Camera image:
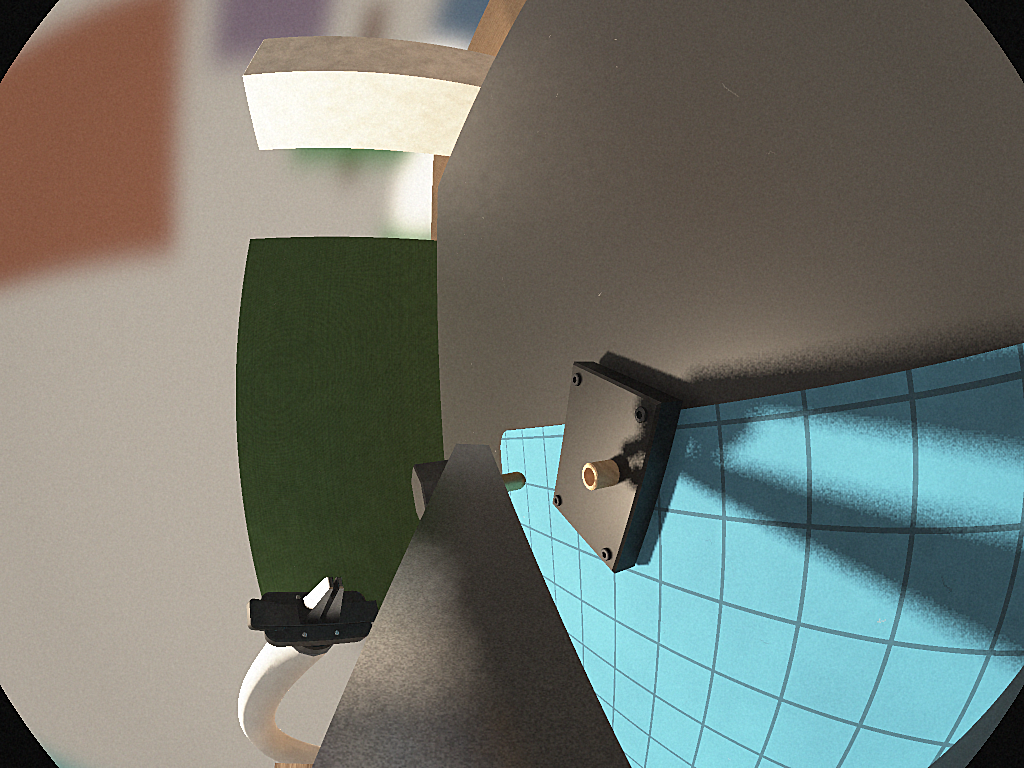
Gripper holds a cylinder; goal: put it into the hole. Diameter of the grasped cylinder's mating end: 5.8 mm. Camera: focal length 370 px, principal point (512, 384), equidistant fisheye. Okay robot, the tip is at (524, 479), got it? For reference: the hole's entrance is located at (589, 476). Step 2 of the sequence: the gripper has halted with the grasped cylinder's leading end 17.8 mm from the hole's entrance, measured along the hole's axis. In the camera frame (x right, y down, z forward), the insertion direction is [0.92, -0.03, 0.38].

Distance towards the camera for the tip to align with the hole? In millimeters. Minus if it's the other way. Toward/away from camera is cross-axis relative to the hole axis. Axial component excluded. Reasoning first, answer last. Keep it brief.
Tip at (524, 479), hole at (589, 476)
Gap along the axis ≈ 17.8 mm
Pushed straight in, it lands at (572, 471)
Its miss has a component of 16.0 px farther from the camera
Scale that way ≈ 1.6 px/mm
Offset = 16.0 / 1.6 = 10.0 mm
Answer: 10.0

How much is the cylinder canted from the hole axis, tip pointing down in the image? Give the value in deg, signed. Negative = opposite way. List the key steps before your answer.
Tip at (524, 479)
30 mm back along its center line: (433, 496)
If it were straight, that would be at (431, 489)
The difference has a component of 6.5 px down in the image
At about 3.38 px/mm, that's 6.5 / 3.38 = 1.9 mm
Its back end leans asin(1.9 / 30) = 4° that way, so its tip points up in the image
Answer: -4

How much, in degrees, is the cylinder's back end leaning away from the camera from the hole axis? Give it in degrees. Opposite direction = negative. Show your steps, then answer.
Tip at (524, 479)
30 mm back along its center line: (433, 496)
If it were straight, that would be at (431, 489)
The difference has a component of 0.7 px closer to the camera
At about 0.53 px/mm, that's 0.7 / 0.53 = 1.3 mm
Its back end leans asin(1.3 / 30) = 2° that way, so its tip points farther from the camera
Answer: -2

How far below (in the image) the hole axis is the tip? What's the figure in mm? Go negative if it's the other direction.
-2.6
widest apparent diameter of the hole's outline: 19 px
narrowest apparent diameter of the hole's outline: 10 px
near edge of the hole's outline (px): (594, 475)
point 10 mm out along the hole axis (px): (561, 481)
